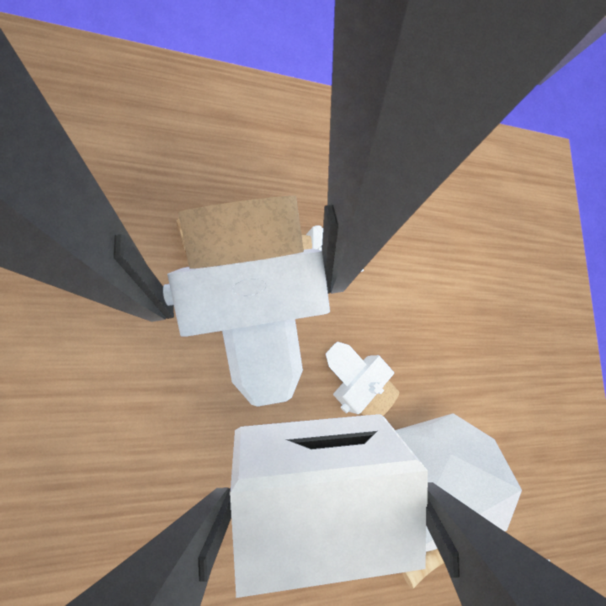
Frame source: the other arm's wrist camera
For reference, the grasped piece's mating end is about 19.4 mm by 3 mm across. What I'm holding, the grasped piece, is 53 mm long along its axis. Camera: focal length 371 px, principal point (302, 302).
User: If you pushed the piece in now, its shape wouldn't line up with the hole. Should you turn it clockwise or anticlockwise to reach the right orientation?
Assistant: Turn it anticlockwise.
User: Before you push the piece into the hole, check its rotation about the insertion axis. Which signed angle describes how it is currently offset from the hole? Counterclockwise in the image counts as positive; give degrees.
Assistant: -3°
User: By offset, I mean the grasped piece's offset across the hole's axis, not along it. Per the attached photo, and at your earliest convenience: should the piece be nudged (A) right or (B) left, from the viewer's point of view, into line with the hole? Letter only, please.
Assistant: A
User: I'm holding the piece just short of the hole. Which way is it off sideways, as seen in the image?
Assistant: Left.
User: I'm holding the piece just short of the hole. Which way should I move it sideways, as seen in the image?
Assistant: Right.
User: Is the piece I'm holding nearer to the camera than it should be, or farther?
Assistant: It's nearer than it should be.
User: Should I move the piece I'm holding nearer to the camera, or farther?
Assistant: I should move it farther.
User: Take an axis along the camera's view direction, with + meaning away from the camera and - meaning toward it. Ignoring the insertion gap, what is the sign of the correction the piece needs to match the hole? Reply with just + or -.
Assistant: +
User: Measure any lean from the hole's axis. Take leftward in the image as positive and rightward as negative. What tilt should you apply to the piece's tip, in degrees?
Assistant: 7°
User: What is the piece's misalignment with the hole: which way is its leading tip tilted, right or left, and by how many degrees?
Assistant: Right, 7 degrees
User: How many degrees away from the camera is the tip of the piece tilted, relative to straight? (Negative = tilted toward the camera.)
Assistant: 3°
